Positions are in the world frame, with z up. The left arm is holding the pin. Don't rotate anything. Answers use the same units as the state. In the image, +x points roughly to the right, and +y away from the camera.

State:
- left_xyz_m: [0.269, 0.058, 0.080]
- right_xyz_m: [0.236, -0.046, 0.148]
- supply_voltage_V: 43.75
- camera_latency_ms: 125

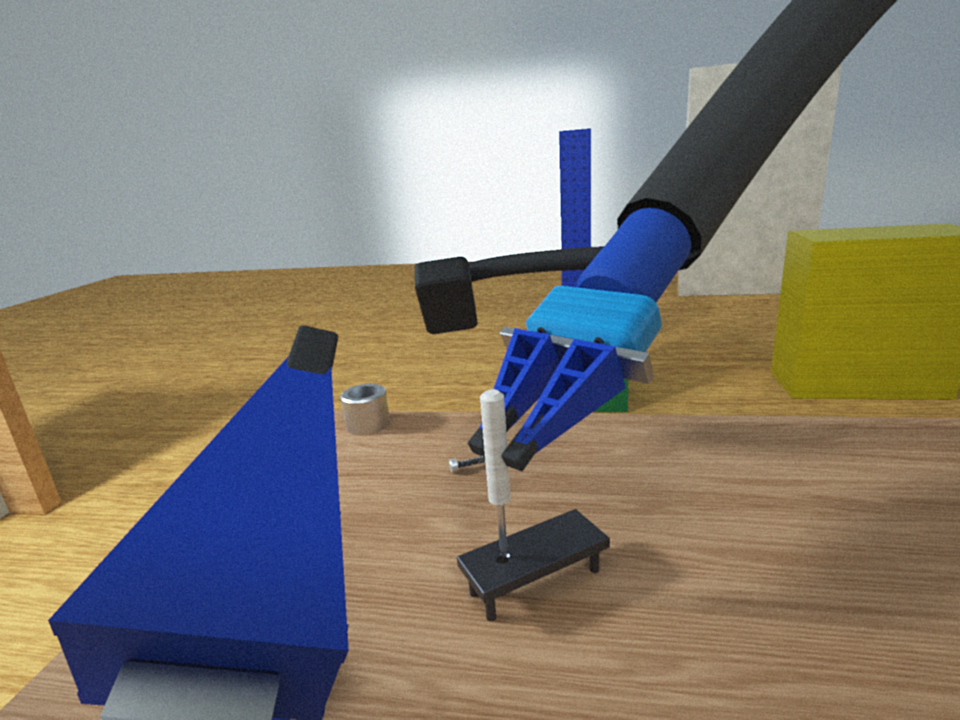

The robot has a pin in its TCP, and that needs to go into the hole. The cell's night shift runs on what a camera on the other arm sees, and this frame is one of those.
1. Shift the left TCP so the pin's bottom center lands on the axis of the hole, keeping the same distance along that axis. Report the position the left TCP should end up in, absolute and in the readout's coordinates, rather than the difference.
[0.268, 0.057, 0.080]

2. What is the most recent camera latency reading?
125 ms
